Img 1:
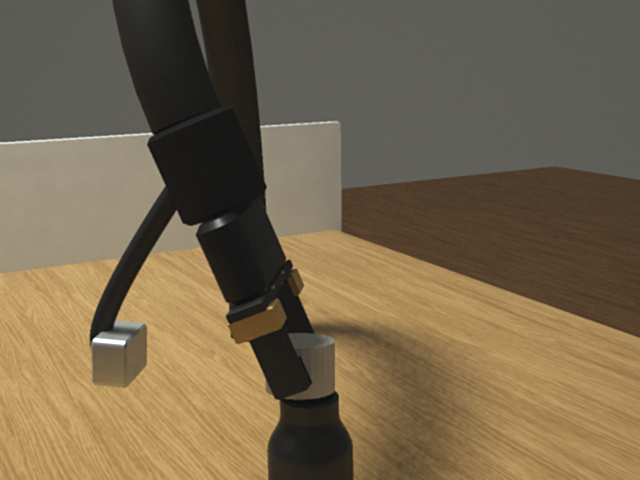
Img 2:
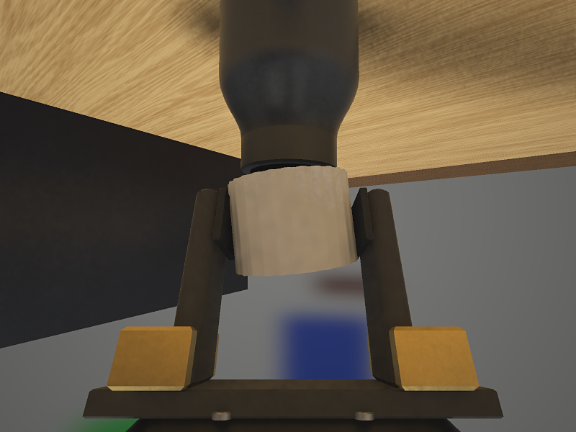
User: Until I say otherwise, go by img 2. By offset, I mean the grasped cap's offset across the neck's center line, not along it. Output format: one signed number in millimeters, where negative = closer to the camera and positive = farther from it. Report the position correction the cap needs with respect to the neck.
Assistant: 6

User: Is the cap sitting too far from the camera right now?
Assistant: No

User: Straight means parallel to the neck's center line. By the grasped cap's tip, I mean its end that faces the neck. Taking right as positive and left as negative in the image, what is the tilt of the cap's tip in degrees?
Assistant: -6.2°

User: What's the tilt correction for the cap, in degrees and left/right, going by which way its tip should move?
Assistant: 6.2° right
